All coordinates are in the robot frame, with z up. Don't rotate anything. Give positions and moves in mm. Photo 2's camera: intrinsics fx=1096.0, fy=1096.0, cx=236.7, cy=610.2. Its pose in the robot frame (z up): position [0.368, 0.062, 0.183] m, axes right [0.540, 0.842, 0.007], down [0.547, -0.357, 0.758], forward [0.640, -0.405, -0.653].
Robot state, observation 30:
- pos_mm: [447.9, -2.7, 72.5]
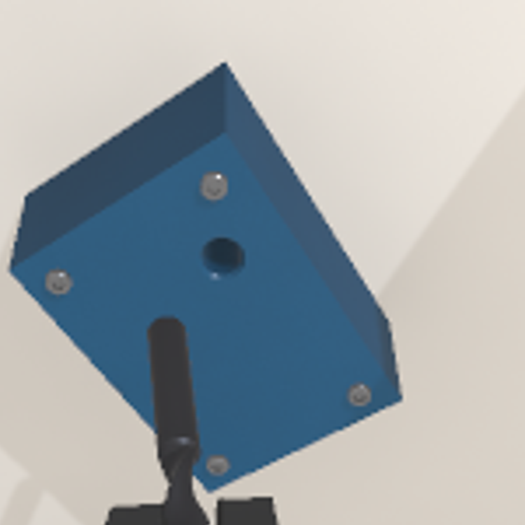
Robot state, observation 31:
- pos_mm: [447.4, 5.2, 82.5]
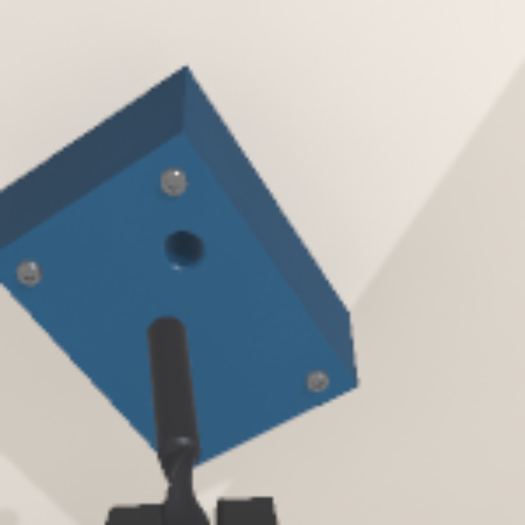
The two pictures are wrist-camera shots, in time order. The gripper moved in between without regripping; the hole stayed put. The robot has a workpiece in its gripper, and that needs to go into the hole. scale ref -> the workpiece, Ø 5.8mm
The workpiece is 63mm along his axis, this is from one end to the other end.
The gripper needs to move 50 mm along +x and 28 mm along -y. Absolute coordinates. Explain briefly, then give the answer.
Now at [447.4, 5.2, 82.5]
Move by [50.0, -28.0, 0.0]
x: 447.4 + 50.0 = 497.4
y: 5.2 - 28.0 = -22.8
z: 82.5 + 0.0 = 82.5
So: [497.4, -22.8, 82.5]

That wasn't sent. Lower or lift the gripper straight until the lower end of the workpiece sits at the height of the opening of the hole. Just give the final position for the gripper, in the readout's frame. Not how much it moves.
[447.4, 5.2, 60.8]

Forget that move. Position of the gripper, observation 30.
[447.9, -2.7, 72.5]
